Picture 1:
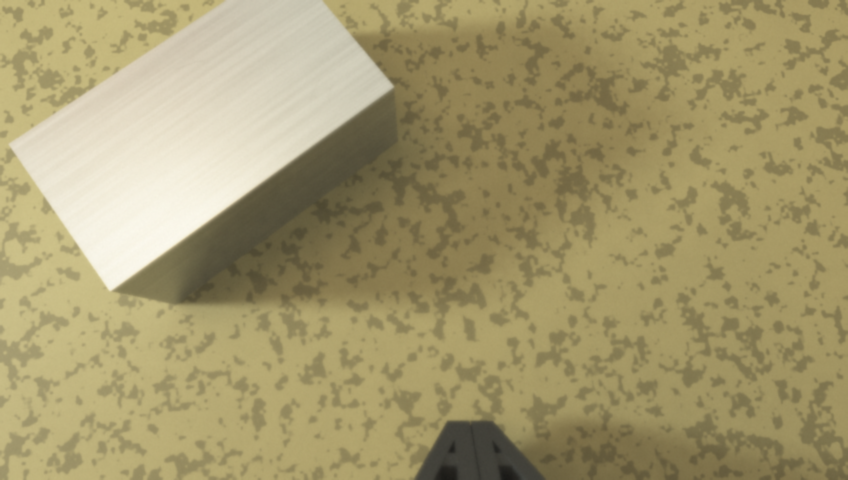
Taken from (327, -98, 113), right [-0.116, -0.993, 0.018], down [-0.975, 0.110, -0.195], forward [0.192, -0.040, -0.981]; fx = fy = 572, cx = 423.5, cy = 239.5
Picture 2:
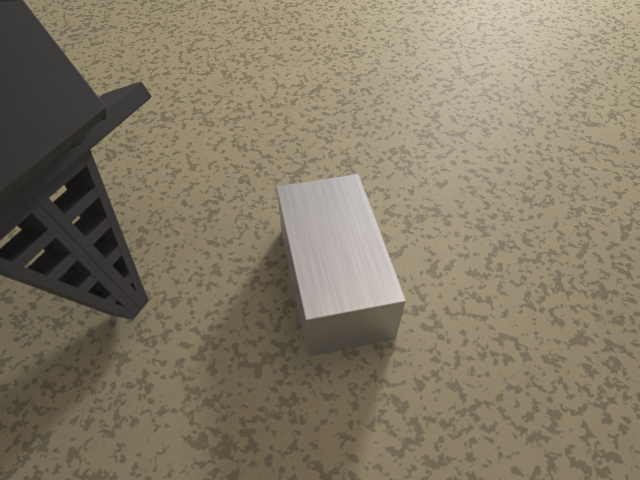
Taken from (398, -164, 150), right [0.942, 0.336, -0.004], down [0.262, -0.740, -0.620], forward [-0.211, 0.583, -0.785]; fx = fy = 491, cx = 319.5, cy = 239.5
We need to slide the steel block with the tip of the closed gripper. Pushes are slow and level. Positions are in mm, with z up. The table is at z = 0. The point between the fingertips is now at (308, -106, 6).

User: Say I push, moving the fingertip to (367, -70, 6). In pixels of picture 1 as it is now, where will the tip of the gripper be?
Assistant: (246, 164)

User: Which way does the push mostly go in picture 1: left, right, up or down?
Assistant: up

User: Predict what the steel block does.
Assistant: It slides along with almost no turn.
